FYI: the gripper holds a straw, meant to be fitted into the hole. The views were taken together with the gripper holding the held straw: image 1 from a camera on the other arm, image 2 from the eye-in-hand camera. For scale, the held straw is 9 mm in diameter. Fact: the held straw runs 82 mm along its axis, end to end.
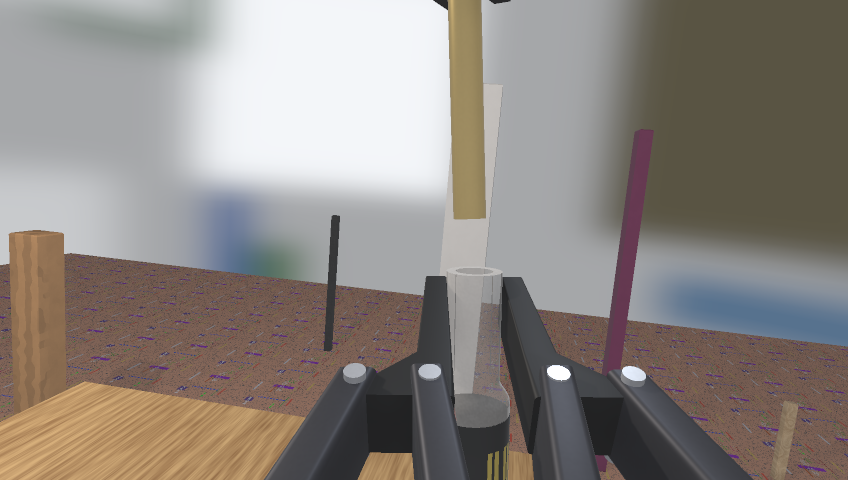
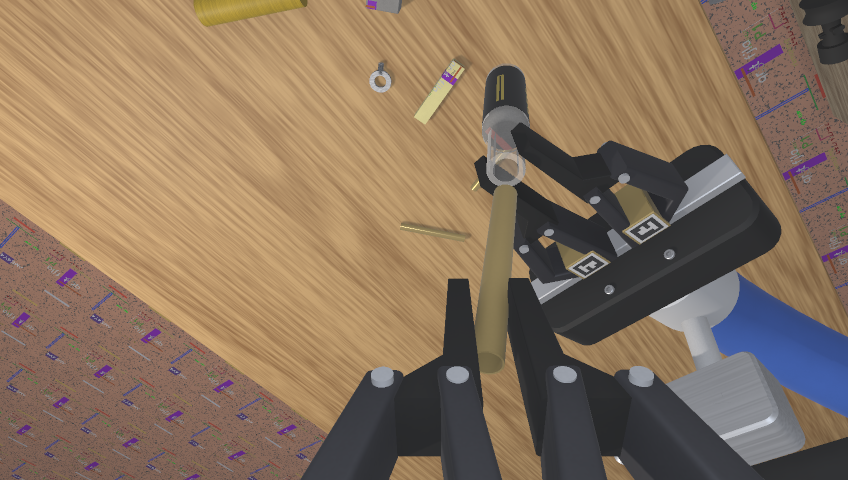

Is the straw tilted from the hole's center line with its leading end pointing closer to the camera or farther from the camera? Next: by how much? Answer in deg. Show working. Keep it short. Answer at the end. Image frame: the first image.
If it were straight, the straw would be seen about 86° from end-on
It's seen about 88° from end-on
Its tail end leans 88 - 86 = 2° farther from the camera, so its leading end points closer to the camera
Answer: 2° closer

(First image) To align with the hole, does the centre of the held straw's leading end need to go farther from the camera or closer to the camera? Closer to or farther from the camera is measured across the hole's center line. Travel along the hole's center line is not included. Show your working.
The first image: leading end at [469, 218], hole at [474, 271]
The second image: leading end at [505, 194], hole at [505, 170]
Let g be the gap along the axis, d the offset away from the first image's camera, and s the offset to the right in the first image
s ≈ -1.6 mm
In the first image it looks 14.3 mm out along the axis: 0.98 g + 0.17 d = 14.3
In the second image it looks 9.2 mm out along the axis: 0.48 g - 0.7 d - 0.53 s = 9.2
Solving: g = 14.9 mm, d = -1.7 mm
Answer: farther

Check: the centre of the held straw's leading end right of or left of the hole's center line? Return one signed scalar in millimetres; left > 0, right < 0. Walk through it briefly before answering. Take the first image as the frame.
Leading end at [469, 218], hole at [474, 271]
Gap along the axis ≈ 14.9 mm
Pushed straight in, it lands at [468, 271]
Its miss has a component of 5.8 px left
Scale that way ≈ 3.59 px/mm
Offset = 5.8 / 3.59 = 1.6 mm
Answer: 1.6

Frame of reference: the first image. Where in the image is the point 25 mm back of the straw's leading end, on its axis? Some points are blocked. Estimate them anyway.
[467, 126]

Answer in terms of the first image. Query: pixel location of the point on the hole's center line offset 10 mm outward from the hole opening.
[475, 235]

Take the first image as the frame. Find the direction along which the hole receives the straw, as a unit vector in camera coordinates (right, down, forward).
[-0.01, 0.99, 0.11]

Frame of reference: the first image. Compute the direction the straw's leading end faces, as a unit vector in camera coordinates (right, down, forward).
[0.03, 1.00, 0.07]

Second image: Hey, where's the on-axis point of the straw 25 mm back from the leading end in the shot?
[501, 232]

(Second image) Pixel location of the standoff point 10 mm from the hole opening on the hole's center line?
[505, 182]

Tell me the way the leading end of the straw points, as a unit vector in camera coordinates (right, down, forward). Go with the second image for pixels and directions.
[0.18, -0.59, 0.79]

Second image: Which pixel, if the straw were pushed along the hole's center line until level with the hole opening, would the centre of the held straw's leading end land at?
[505, 175]

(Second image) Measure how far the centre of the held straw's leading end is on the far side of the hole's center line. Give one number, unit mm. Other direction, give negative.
2.4

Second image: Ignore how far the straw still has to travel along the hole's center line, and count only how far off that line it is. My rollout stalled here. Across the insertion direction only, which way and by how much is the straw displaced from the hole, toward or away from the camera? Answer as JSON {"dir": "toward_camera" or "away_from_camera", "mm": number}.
{"dir": "away_from_camera", "mm": 2.4}

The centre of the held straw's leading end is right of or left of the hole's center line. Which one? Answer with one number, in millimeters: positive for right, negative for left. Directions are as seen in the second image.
-0.2

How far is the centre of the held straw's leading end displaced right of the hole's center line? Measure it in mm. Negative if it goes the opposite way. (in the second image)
-0.2
